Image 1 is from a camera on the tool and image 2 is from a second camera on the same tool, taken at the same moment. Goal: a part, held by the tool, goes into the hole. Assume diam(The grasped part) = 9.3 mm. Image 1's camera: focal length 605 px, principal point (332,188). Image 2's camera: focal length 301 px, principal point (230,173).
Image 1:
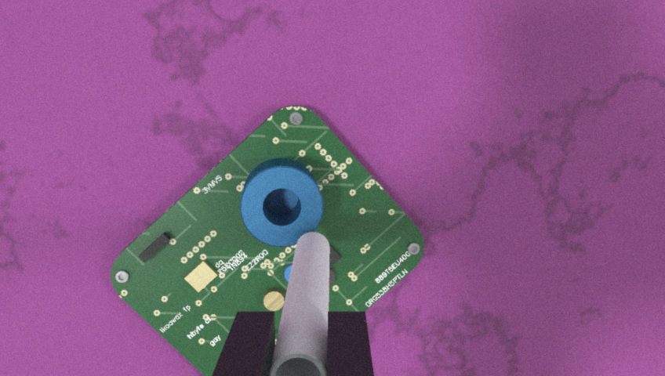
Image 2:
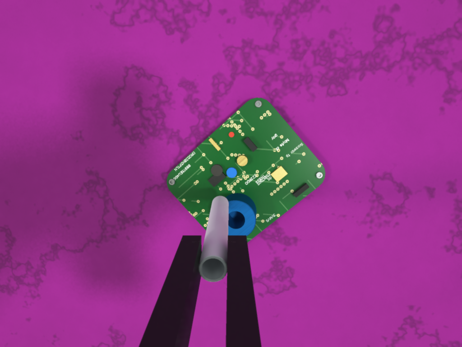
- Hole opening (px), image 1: (282,207)
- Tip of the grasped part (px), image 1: (312,248)
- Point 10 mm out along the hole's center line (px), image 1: (282,215)
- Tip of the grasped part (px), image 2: (220,203)
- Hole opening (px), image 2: (235,220)
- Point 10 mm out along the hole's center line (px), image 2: (234,226)
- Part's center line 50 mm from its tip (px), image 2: (216,240)
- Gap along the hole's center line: 4.7 mm
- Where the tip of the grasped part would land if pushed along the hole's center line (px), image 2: (221,201)
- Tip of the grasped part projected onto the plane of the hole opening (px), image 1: (311,243)
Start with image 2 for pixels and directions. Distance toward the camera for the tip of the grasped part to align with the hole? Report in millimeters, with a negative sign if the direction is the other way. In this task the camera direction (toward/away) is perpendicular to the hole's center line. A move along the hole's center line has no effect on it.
-7.7
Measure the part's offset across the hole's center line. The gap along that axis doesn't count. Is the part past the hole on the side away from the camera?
No
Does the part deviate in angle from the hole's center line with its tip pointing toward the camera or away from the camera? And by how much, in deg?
Away, 2.0 degrees
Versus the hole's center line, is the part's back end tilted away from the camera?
No
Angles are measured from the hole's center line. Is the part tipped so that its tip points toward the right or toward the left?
Its tip points toward the left.
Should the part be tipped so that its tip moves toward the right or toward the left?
Its tip should move toward the right.
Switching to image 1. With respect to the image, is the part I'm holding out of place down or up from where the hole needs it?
down
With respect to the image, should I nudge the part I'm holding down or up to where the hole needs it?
up
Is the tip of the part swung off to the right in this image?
Yes.
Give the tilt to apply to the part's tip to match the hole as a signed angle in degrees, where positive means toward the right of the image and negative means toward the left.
-5.8°
